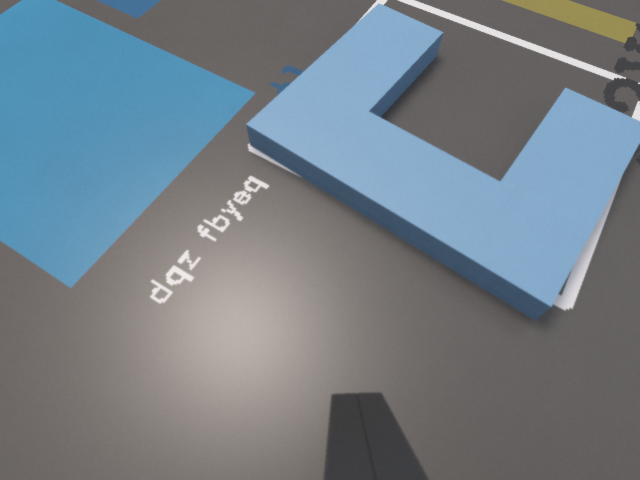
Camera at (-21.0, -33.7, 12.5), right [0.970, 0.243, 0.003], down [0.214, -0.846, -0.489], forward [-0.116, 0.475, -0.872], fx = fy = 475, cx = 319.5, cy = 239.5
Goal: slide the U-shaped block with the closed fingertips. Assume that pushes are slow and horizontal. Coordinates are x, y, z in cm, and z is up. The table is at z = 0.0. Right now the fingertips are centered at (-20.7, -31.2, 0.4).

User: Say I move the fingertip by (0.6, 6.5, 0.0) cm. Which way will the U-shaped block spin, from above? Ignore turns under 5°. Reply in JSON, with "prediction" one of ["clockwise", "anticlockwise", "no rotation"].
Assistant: {"prediction": "no rotation"}
